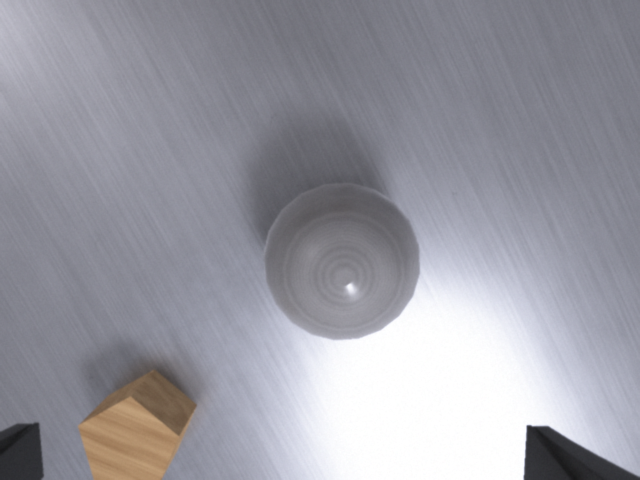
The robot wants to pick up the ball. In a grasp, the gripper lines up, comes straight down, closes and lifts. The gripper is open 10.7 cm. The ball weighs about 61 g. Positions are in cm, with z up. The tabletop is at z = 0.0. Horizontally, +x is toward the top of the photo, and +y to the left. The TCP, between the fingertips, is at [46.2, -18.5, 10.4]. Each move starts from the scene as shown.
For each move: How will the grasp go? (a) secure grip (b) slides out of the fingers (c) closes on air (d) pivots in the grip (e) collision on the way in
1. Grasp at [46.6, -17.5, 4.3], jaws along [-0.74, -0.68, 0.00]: c
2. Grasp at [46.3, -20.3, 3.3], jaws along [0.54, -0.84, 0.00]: b
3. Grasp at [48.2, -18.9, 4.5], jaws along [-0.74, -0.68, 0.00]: b
